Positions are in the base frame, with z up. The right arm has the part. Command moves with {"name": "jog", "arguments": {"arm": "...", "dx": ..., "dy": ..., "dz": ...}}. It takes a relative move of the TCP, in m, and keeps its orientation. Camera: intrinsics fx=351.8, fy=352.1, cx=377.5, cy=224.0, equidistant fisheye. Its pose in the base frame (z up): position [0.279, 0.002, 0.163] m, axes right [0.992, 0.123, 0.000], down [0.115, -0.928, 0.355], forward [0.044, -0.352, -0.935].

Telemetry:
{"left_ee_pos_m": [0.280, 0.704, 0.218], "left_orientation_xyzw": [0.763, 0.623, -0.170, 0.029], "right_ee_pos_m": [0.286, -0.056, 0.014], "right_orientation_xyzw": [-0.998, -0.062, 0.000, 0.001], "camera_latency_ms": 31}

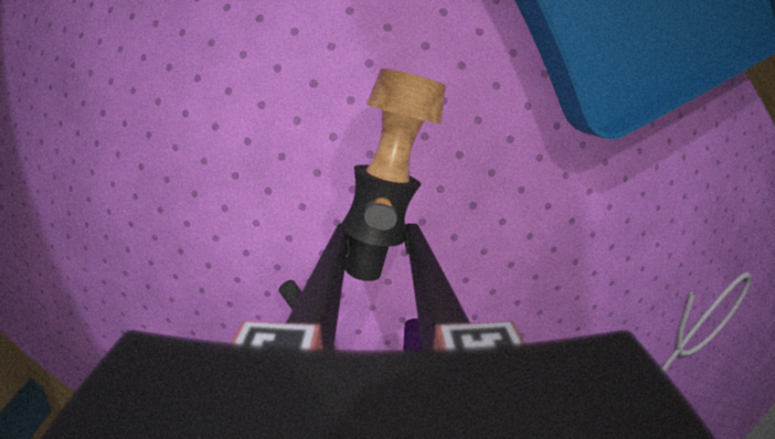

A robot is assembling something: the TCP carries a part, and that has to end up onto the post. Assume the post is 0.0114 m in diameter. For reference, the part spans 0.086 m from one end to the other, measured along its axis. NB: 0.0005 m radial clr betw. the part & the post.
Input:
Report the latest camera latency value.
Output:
31 ms

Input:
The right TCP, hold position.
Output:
{"name": "jog", "arguments": {"arm": "right", "dx": 0.000, "dy": 0.000, "dz": 0.000}}

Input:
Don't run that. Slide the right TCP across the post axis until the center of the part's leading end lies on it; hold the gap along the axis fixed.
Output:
{"name": "jog", "arguments": {"arm": "right", "dx": 0.025, "dy": 0.003, "dz": 0.000}}
